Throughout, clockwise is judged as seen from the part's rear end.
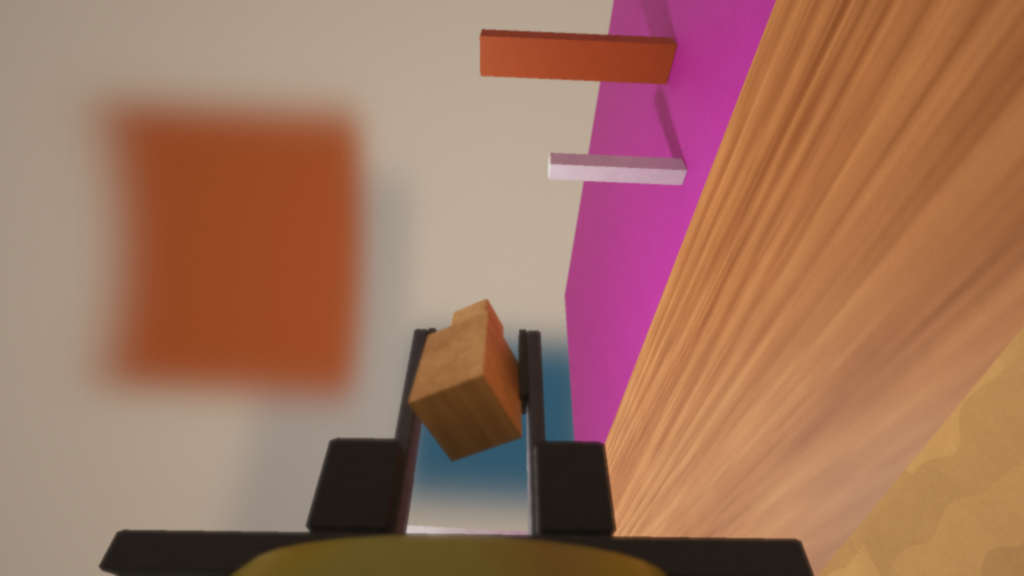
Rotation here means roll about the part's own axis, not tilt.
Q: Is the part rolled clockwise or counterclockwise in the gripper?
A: counterclockwise
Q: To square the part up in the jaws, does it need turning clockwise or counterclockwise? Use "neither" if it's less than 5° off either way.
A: clockwise
